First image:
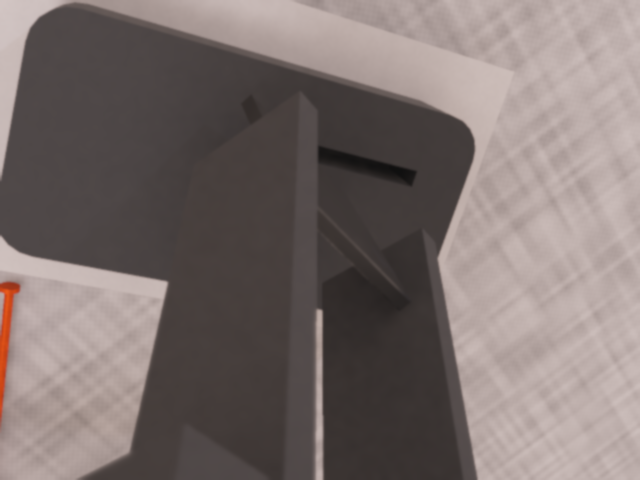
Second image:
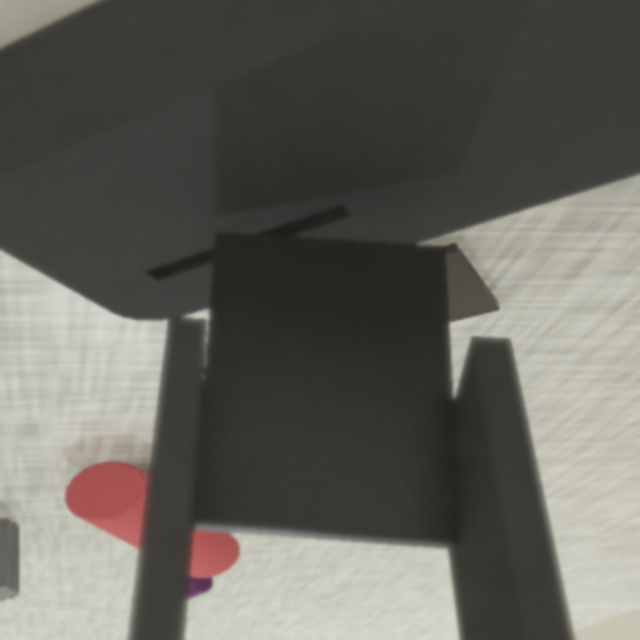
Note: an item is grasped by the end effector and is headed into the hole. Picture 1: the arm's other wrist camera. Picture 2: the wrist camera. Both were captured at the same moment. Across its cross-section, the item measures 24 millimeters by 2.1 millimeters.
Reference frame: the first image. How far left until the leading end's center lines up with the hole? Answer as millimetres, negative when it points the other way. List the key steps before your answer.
Leading end at (296, 151), hole at (348, 162)
Gap along the axis ≈ 3.0 mm
Pushed straight in, it lands at (292, 147)
Its miss has a component of 55.4 px left
Scale that way ≈ 5.94 px/mm
Offset = 55.4 / 5.94 = 9.3 mm
Answer: -9.3
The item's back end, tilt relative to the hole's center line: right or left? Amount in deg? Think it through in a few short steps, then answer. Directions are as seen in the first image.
Leading end at (296, 151)
30 mm back along its center line: (347, 244)
If it were straight, that would be at (344, 208)
The difference has a component of 4.0 px right
At about 7.94 px/mm, that's 4.0 / 7.94 = 0.5 mm
Its back end leans asin(0.5 / 30) = 1° that way, so its leading end points left
Answer: Right, 1 degree
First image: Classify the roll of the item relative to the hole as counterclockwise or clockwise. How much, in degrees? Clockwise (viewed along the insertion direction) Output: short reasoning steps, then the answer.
Across its leading end, its midline runs from (291, 155) to (301, 146)
Matched to the hole, that would run from (294, 157) to (298, 145)
So it's rolled about 32° clockwise
Answer: Clockwise, 32 degrees
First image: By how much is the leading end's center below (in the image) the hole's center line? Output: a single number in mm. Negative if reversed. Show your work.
Leading end at (296, 151), hole at (348, 162)
Gap along the axis ≈ 3.0 mm
Pushed straight in, it lands at (292, 147)
Its miss has a component of 18.2 px up in the image
Scale that way ≈ 5.96 px/mm
Offset = 18.2 / 5.96 = 3.1 mm
Answer: -3.1
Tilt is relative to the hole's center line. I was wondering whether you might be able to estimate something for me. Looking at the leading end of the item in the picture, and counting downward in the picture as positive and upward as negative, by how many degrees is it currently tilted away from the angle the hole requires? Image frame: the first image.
-9°
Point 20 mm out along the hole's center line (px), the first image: (384, 196)
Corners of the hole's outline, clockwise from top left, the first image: (279, 135), (417, 170), (411, 187), (274, 152)
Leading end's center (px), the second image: (328, 243)
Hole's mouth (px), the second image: (244, 244)
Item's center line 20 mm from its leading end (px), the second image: (326, 415)
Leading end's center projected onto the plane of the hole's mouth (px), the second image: (325, 218)
